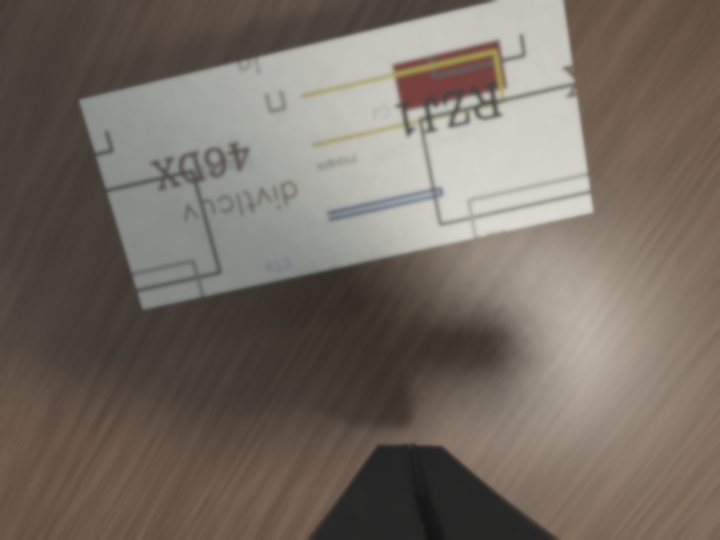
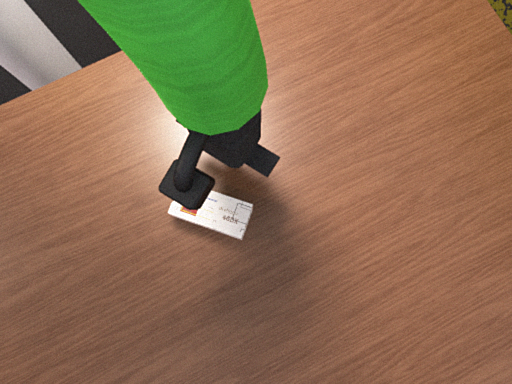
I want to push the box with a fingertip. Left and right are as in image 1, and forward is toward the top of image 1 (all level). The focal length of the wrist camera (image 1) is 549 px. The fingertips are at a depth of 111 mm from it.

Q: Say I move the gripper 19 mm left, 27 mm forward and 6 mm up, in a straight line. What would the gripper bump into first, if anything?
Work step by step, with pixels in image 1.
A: Path of the gripper's tip: [409, 457] to [310, 341]
Height above the table: 12 mm to 18 mm
Nothing is in the way.
Answer: Nothing
